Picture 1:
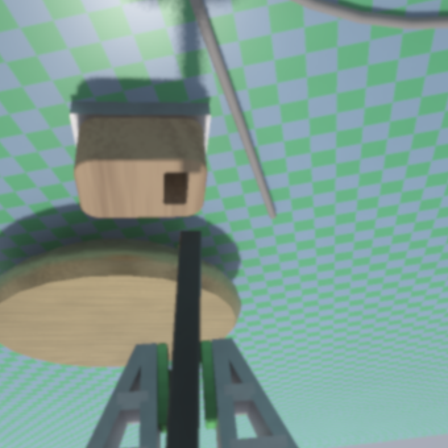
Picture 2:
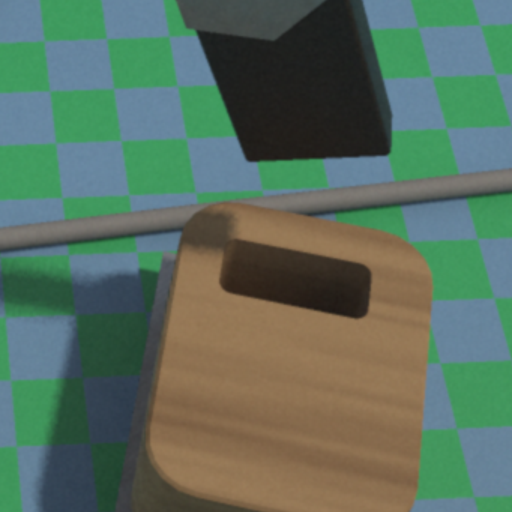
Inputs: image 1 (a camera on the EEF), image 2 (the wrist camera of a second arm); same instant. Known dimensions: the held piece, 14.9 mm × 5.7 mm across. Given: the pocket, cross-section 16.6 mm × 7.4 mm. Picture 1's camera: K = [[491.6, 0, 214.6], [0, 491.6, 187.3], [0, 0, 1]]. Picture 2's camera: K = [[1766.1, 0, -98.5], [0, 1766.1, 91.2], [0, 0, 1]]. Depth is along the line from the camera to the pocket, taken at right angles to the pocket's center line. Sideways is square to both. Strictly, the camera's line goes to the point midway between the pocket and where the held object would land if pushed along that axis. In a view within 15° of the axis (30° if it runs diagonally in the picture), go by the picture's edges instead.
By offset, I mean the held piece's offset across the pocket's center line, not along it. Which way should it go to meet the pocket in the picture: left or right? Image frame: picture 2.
Right
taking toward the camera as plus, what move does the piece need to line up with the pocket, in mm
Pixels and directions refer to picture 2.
+3.1 mm
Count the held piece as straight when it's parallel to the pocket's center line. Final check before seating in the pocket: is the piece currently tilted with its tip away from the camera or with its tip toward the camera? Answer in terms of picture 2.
It is tilted with its tip 8° away from the camera.
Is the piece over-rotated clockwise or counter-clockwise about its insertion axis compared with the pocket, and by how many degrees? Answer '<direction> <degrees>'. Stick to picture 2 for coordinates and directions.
counter-clockwise 3
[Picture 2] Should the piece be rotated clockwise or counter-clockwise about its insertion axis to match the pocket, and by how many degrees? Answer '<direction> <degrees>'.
clockwise 3
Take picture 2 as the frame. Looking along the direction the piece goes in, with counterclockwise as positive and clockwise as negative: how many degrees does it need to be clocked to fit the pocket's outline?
-3°
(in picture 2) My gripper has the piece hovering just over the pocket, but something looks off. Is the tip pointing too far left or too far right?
Too far right.
